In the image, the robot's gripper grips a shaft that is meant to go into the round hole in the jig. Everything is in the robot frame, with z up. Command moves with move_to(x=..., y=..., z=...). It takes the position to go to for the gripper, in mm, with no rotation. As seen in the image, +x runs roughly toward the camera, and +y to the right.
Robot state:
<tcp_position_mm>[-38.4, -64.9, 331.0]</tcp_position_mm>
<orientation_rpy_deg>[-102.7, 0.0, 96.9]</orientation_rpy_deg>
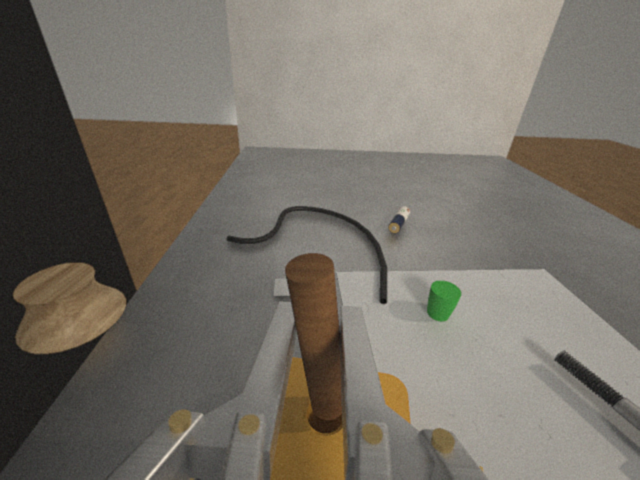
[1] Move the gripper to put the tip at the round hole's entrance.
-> move_to(x=-38.2, y=-65.9, z=322.9)
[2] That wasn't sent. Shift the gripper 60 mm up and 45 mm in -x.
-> move_to(x=-83.4, y=-64.9, z=391.0)
